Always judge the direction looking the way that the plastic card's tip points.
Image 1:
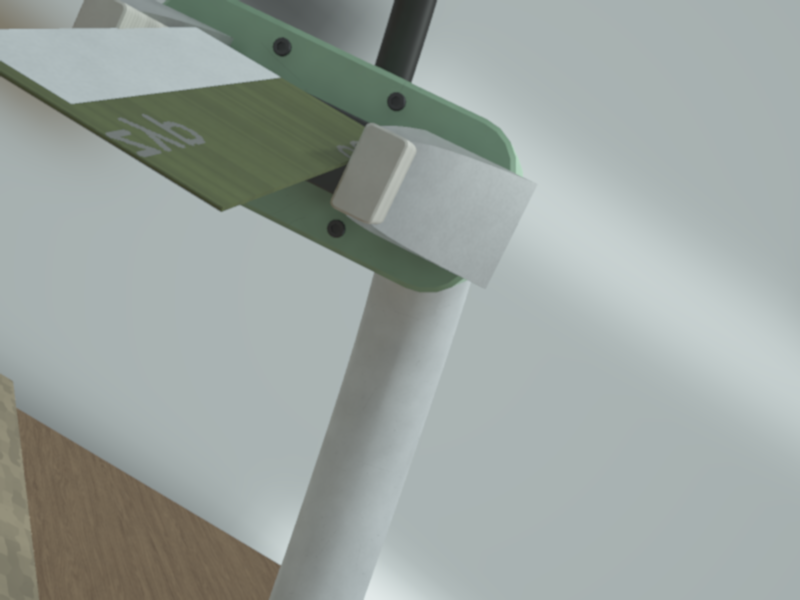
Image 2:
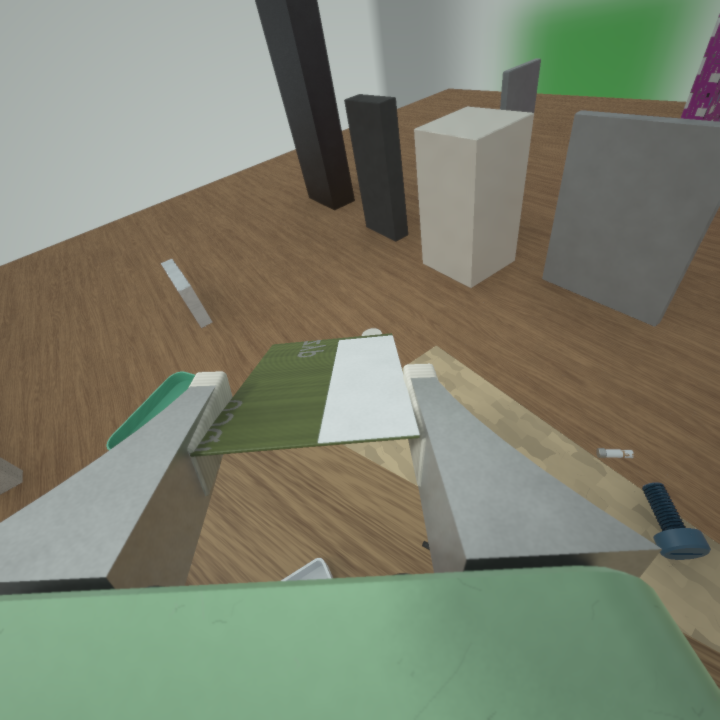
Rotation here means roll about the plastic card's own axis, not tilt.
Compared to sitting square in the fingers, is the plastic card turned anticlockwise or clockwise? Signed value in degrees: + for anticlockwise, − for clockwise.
4
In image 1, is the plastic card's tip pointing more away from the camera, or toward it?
toward
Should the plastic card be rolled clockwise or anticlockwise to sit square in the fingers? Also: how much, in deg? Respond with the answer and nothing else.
clockwise, 4°
